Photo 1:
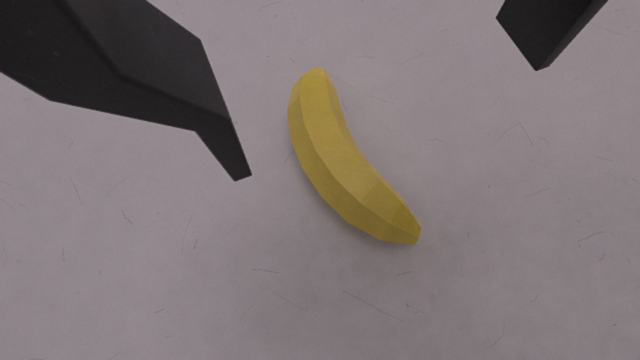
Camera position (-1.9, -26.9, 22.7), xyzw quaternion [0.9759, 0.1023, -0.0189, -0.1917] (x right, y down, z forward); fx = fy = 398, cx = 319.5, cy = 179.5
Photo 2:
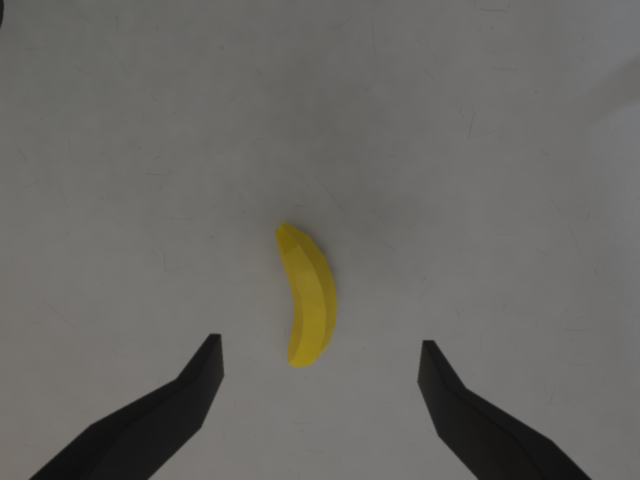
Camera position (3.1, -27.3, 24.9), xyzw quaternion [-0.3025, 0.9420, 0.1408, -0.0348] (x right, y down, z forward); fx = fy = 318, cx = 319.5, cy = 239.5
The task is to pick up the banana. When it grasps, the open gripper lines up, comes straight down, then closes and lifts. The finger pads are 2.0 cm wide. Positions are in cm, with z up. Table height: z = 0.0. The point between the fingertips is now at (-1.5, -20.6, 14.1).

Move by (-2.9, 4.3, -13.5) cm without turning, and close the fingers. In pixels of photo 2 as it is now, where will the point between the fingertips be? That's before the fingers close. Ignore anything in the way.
(322, 308)

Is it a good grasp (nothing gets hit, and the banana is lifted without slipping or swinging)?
Yes.

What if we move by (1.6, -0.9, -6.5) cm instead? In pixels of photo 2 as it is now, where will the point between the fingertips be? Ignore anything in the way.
(308, 261)

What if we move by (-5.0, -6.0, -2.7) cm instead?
(489, 285)

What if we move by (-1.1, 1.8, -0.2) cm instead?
(317, 398)

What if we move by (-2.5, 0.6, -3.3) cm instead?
(354, 349)

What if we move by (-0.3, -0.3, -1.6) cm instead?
(332, 333)

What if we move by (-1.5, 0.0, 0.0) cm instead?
(350, 377)

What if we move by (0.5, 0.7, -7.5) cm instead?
(310, 285)

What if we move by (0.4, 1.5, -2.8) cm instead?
(297, 339)
